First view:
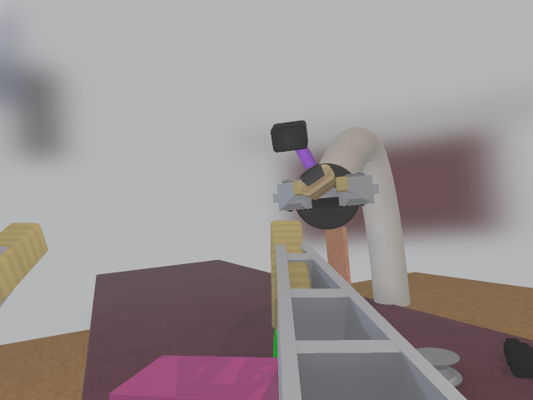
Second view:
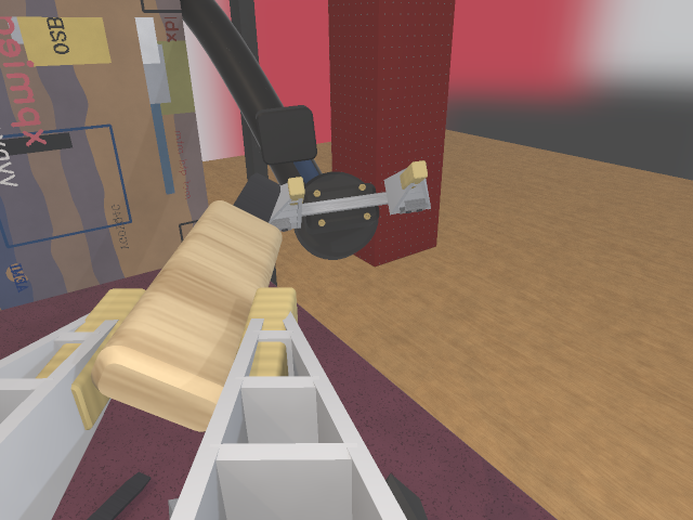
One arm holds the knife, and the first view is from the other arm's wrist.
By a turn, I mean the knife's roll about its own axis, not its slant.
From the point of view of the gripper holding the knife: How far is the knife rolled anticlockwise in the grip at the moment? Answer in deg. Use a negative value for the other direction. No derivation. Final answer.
-30
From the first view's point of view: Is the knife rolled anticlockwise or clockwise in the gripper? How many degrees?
Anticlockwise, 30°
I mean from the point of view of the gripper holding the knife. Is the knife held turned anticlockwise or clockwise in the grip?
Clockwise
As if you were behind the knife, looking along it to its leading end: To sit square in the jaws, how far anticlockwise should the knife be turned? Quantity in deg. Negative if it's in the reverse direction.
30
